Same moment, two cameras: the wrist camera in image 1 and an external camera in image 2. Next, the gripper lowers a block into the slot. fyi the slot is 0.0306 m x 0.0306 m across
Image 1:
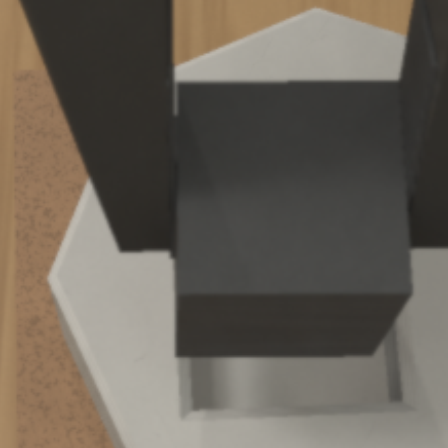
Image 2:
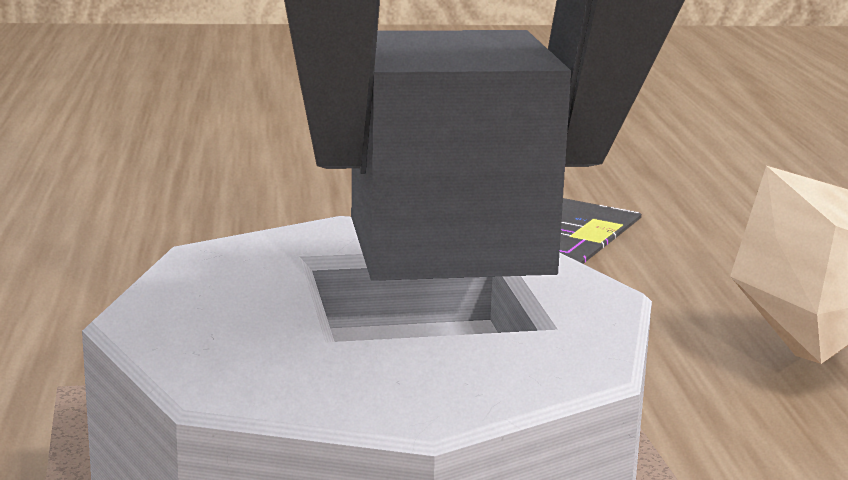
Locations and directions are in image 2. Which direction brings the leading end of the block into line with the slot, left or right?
Left
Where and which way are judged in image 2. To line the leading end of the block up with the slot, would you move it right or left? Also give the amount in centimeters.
Left, 0.4 cm
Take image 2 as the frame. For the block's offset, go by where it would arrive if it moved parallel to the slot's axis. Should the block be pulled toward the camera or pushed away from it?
pushed
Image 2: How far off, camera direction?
2 mm too close to the camera.
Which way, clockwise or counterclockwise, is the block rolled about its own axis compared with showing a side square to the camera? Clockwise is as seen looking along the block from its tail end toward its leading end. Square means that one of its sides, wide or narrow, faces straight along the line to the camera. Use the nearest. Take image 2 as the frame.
Counterclockwise
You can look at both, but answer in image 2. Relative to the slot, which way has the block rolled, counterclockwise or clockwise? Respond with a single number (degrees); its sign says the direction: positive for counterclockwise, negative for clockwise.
-2.3
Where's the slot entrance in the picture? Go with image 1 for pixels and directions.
(291, 301)
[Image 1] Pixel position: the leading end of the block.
(270, 263)
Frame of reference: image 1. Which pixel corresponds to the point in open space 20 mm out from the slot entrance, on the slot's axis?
(306, 258)
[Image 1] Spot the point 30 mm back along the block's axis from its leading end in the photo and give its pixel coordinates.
(291, 184)
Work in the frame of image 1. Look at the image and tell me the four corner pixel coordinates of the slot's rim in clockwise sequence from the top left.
(182, 208), (385, 199), (405, 399), (192, 408)
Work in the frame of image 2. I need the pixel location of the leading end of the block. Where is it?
(449, 244)
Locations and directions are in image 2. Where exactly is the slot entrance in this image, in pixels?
(421, 291)
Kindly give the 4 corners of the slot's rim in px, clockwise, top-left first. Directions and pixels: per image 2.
(311, 260), (493, 252), (542, 325), (336, 336)
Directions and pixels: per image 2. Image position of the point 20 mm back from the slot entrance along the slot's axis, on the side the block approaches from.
(424, 167)
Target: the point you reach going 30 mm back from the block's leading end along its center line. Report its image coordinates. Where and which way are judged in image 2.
(456, 49)
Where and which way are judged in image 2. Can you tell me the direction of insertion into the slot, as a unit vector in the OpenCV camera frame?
[-0.03, 0.94, 0.34]
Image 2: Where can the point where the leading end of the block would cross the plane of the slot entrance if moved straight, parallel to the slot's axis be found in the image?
(447, 297)
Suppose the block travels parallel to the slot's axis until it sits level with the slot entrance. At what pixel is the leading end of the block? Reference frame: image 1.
(265, 282)
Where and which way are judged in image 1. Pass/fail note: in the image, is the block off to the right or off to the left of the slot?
Off to the left
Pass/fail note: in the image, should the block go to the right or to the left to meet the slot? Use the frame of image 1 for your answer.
To the right
